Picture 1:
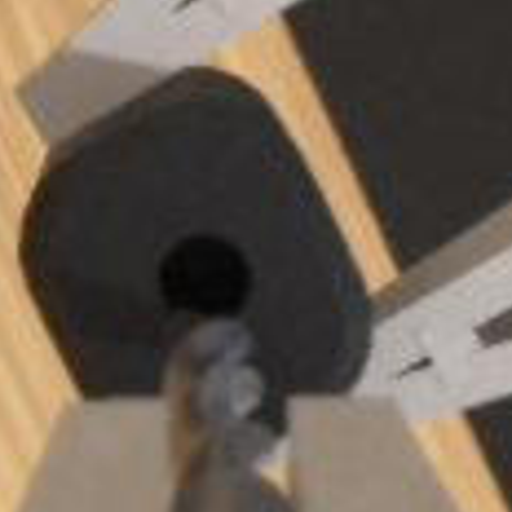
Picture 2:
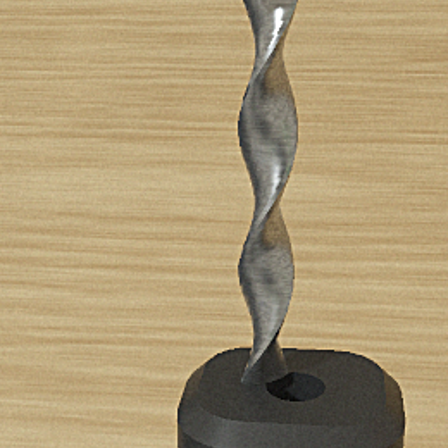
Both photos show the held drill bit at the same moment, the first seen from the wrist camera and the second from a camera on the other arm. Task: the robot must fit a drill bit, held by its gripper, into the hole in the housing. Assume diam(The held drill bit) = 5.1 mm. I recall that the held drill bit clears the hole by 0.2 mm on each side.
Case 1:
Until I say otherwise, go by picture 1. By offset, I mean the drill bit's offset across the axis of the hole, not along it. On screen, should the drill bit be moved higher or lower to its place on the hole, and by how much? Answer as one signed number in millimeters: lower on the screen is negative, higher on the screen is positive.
+3.3 mm
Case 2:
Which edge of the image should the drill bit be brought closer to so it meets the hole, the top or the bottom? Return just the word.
top
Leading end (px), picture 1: [205, 337]
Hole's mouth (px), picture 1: [204, 281]
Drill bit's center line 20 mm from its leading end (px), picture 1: [216, 413]
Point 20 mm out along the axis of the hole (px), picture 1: [214, 347]
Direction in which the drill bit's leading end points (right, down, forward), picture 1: [-0.02, -0.01, 1.00]
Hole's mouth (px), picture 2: [295, 386]
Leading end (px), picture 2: [264, 376]
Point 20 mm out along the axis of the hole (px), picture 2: [301, 176]
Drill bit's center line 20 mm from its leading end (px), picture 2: [267, 169]
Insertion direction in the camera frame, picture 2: [-0.01, 0.92, 0.40]
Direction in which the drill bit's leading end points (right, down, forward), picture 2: [-0.01, 0.92, 0.40]
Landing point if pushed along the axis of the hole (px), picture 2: [264, 378]
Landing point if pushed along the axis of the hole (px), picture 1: [205, 337]
